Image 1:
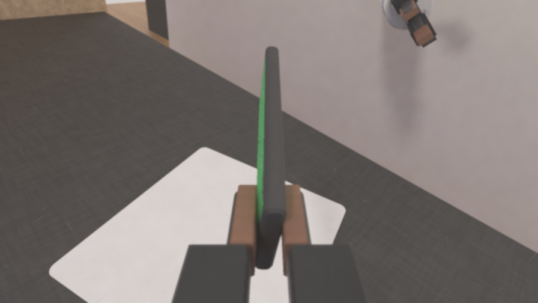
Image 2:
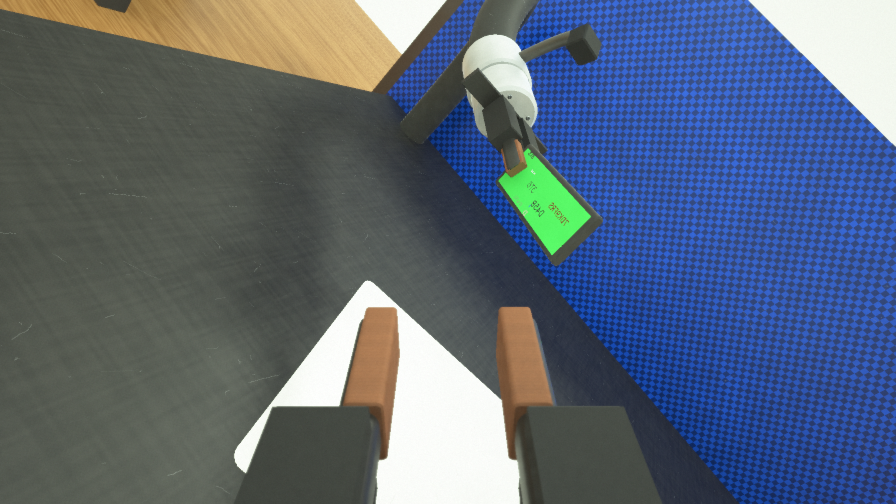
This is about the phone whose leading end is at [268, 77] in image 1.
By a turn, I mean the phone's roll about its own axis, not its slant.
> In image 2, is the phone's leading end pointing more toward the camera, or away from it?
Toward
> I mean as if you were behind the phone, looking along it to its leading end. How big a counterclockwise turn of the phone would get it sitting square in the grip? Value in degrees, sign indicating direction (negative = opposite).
7
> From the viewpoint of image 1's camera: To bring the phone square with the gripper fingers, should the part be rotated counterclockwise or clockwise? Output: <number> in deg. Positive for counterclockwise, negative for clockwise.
7
